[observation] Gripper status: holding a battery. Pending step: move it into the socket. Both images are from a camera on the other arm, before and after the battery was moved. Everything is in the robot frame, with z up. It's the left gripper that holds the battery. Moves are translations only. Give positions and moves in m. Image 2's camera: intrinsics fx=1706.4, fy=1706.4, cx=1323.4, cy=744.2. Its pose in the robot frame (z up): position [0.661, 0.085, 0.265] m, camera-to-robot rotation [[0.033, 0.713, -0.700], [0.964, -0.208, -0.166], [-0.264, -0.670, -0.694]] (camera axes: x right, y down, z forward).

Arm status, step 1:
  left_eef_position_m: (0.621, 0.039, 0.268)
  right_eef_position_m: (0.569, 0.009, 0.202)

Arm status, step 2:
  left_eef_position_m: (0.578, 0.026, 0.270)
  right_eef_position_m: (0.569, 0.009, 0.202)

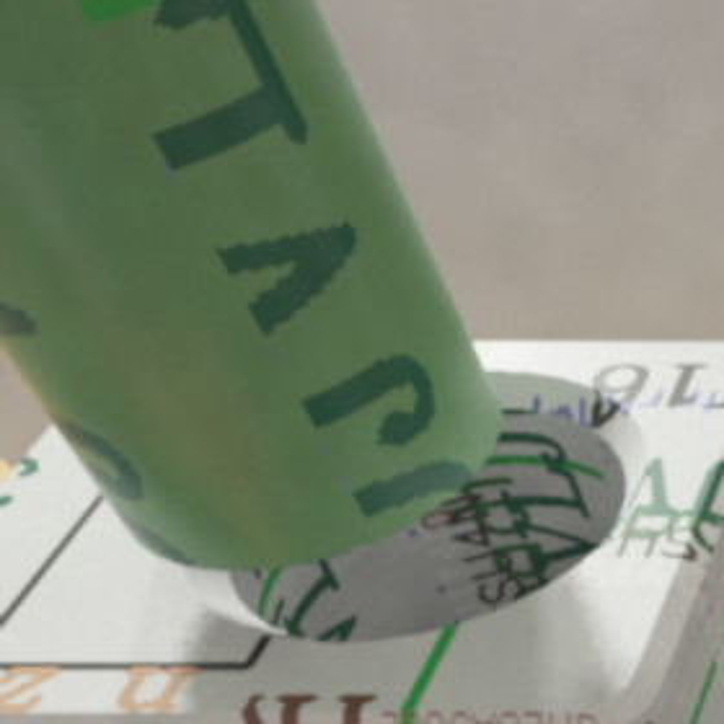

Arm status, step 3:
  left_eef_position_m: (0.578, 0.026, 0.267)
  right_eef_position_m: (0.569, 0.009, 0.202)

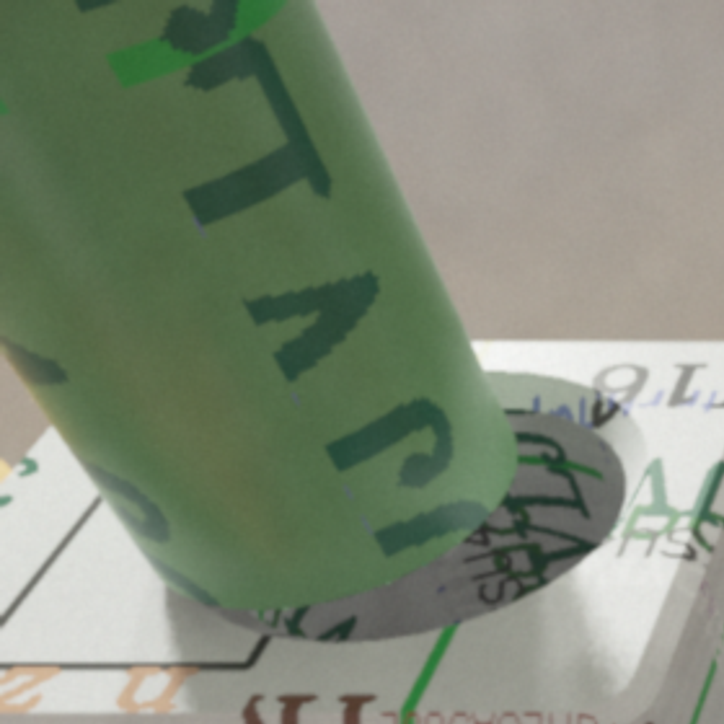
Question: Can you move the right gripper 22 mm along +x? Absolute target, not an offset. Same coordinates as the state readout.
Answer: (0.591, 0.009, 0.202)

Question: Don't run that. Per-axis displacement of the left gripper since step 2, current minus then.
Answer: (0.000, 0.000, -0.003)
